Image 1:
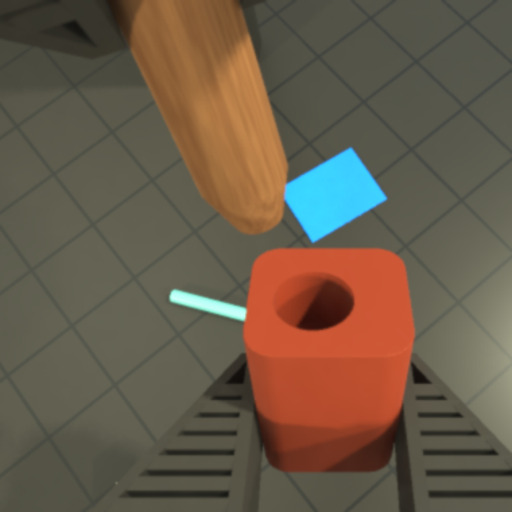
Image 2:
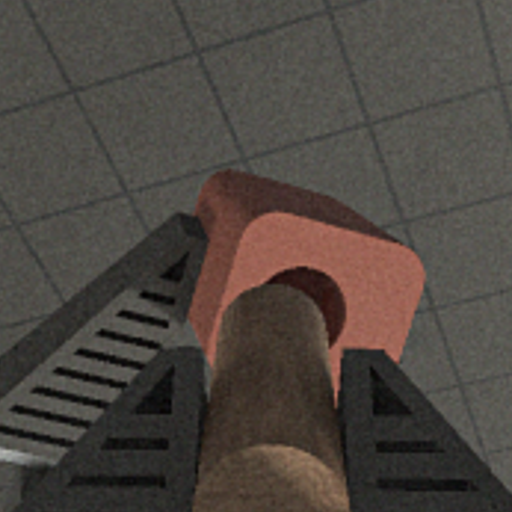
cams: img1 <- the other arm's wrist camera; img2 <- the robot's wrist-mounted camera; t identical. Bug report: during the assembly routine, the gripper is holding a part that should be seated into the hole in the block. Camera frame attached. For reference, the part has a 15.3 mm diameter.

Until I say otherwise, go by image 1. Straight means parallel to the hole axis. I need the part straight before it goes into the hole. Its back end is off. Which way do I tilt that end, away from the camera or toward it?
Away from the camera.
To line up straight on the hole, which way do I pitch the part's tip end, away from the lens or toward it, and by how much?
Toward the lens, 5°
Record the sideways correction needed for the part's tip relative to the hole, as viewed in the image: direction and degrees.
Left, 11°
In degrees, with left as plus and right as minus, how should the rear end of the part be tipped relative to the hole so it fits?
-11°
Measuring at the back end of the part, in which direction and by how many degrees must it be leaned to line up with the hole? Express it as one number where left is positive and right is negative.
-11°
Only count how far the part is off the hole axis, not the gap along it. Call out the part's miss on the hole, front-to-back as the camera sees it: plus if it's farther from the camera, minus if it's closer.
+3.8 mm
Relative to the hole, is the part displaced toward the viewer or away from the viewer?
Away from the viewer
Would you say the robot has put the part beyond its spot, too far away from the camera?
Yes
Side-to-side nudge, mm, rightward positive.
9.3 mm
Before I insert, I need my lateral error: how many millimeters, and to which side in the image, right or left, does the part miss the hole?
9.3 mm, left
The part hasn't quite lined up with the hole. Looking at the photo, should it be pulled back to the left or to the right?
It should be pulled back to the right.
